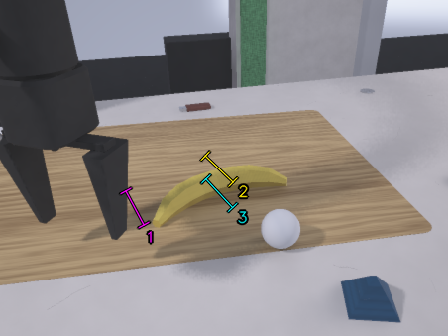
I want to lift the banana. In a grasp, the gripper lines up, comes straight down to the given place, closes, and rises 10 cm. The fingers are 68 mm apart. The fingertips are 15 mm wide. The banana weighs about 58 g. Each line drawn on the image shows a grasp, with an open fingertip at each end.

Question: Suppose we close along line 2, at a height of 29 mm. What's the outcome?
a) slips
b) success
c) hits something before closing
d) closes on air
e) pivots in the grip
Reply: d
